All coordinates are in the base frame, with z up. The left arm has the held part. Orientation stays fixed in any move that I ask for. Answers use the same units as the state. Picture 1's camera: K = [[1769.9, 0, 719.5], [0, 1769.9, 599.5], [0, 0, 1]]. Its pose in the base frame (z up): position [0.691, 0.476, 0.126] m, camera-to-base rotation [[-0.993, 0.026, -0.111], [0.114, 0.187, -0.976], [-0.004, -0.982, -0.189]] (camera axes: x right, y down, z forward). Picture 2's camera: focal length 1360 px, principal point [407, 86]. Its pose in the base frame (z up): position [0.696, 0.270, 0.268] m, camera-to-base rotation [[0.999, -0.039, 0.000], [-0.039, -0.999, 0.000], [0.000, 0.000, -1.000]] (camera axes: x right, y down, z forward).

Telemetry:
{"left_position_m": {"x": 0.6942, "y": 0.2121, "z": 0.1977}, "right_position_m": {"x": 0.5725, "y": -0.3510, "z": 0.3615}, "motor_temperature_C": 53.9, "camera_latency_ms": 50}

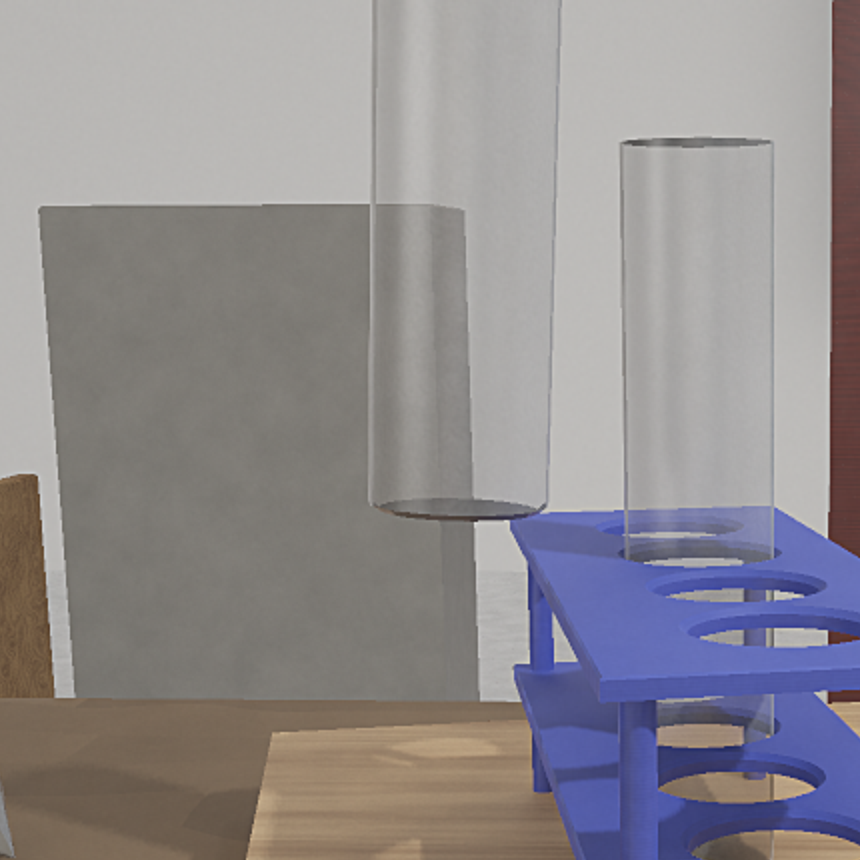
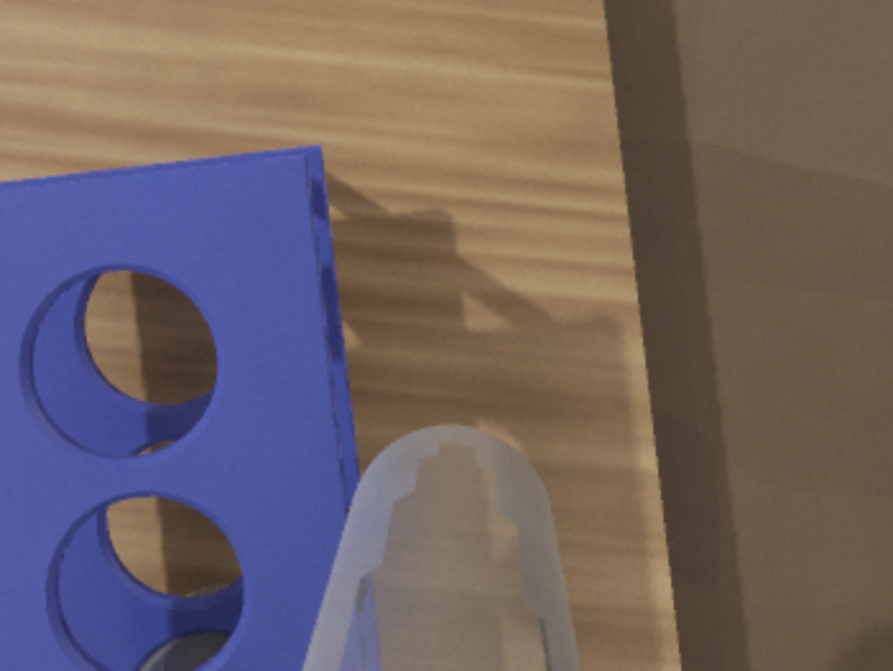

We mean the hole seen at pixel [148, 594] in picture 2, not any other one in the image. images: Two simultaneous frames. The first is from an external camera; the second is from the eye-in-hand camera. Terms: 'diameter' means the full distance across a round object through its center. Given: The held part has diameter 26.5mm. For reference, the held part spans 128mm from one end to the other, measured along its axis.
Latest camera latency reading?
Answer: 50 ms
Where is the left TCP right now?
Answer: {"x": 0.6942, "y": 0.2121, "z": 0.1977}
